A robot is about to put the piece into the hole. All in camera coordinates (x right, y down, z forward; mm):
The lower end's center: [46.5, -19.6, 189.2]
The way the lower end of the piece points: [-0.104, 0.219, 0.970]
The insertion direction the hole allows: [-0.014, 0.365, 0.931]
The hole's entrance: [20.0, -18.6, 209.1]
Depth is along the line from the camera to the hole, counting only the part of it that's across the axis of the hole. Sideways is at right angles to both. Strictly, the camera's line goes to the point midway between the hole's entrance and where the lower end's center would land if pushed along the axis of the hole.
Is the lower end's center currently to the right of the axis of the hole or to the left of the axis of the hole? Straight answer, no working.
Right

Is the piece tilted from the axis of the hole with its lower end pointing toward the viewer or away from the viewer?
Away

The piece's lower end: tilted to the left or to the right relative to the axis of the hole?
Left
